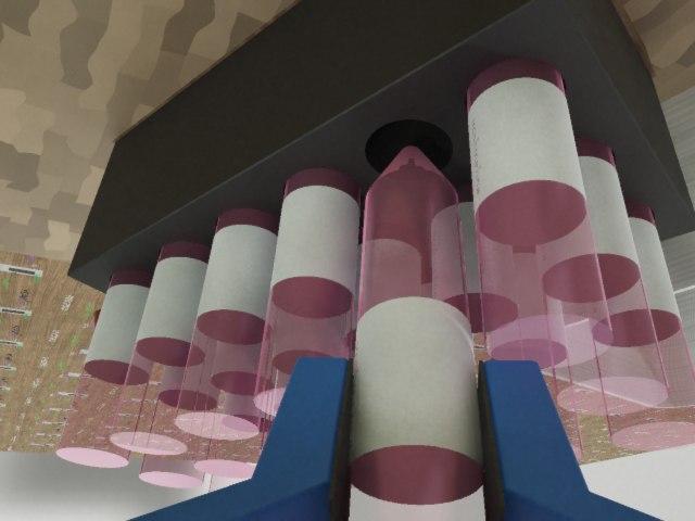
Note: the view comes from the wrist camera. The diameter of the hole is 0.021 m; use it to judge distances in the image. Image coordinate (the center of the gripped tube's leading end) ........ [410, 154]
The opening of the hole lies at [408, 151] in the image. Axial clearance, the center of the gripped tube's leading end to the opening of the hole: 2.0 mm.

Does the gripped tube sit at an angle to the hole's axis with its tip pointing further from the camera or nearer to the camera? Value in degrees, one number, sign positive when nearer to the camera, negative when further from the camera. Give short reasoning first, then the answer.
Tip at [410, 154]
50 mm back along its center line: [413, 322]
If it were straight, that would be at [410, 347]
The difference has a component of 21.5 px nearer to the camera
At about 2.42 px/mm, that's 21.5 / 2.42 = 8.9 mm
Its back end leans asin(8.9 / 50) = 10° that way, so its tip points further from the camera
=> -10
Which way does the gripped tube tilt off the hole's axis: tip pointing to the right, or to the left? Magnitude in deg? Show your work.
Tip at [410, 154]
50 mm back along its center line: [413, 322]
If it were straight, that would be at [410, 347]
The difference has a component of 2.8 px to the right
At about 5.42 px/mm, that's 2.8 / 5.42 = 0.5 mm
Its back end leans asin(0.5 / 50) = 1° that way, so its tip points to the left
=> left, 1°
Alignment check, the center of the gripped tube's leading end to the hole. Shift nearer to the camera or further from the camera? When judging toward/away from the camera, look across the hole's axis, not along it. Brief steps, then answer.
Tip at [410, 154], hole at [408, 151]
Gap along the axis ≈ 2.0 mm
Pushed straight in, it lands at [410, 148]
Its miss has a component of 3.6 px nearer to the camera
Scale that way ≈ 2.92 px/mm
Offset = 3.6 / 2.92 = 1.2 mm
=> further
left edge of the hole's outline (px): [365, 152]
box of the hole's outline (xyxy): [364, 119, 452, 180]
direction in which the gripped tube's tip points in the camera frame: [0.06, -0.72, 0.69]
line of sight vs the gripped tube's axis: 37°
